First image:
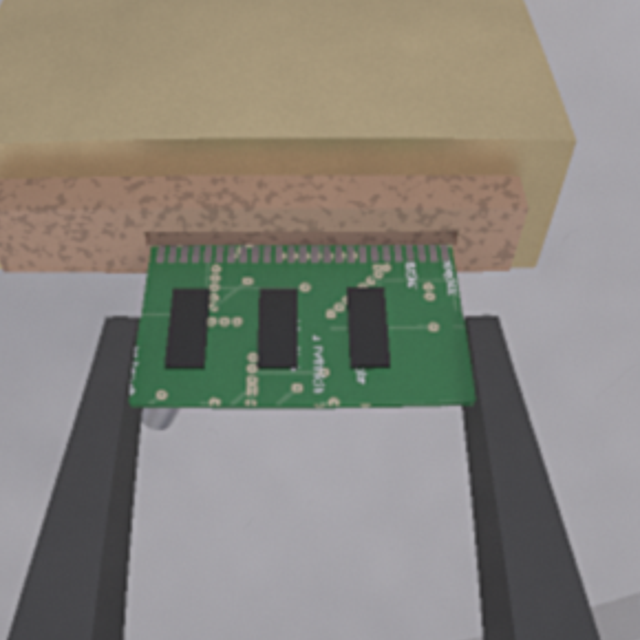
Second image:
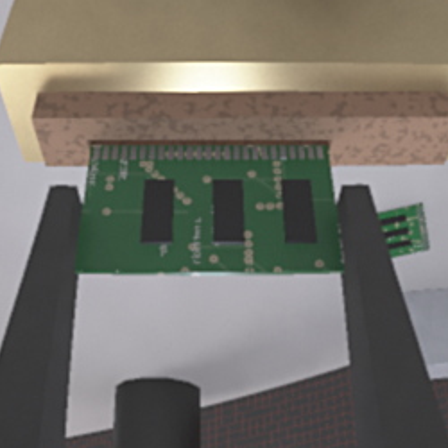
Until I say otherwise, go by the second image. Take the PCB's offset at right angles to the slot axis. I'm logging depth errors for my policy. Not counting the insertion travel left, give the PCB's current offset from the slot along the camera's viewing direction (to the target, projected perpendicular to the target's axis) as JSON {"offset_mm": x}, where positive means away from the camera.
{"offset_mm": -0.9}
